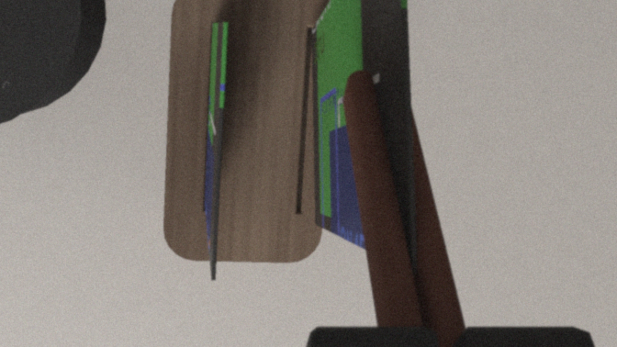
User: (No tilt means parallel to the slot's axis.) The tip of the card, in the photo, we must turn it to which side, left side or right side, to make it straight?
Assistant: left
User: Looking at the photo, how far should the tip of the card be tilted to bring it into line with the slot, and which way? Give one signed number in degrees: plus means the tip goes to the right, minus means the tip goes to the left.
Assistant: -3°
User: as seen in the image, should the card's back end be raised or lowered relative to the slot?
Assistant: it should be lowered.
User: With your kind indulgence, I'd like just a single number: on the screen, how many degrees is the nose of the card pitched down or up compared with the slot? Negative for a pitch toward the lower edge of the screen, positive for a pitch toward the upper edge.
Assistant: -14°
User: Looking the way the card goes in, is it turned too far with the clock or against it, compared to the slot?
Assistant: Against it
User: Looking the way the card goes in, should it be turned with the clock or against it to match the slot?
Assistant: With it
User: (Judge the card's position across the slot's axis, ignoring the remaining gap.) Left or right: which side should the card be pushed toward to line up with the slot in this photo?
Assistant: left
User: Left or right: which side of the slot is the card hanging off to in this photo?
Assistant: right
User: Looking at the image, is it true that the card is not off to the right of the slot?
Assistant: No
